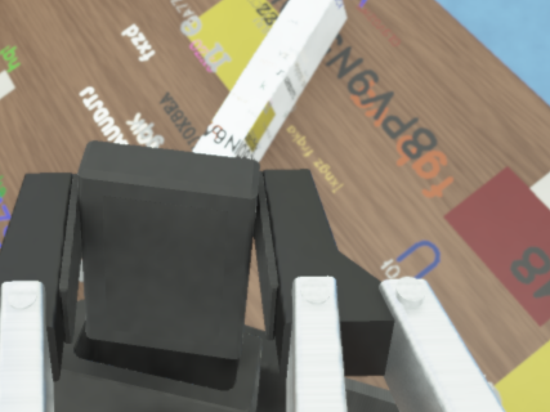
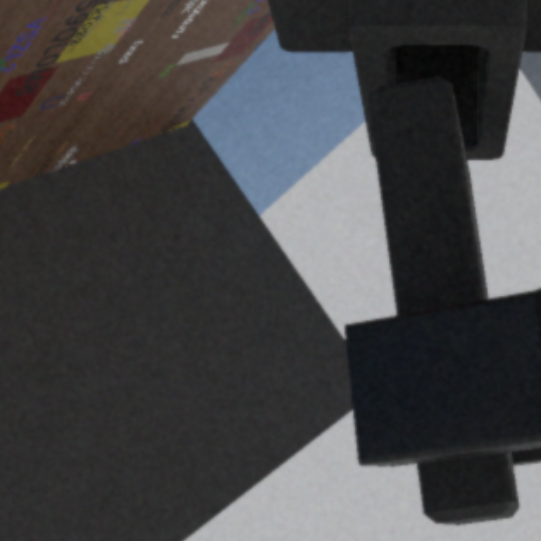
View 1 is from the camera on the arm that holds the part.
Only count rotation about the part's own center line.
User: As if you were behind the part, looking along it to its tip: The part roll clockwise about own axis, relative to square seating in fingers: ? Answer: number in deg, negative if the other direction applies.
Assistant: 9
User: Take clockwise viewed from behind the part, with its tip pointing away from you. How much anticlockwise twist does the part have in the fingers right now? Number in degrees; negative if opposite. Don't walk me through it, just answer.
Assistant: -9
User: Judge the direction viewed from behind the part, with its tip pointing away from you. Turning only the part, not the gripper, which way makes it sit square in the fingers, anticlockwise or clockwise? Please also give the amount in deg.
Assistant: anticlockwise, 9 degrees
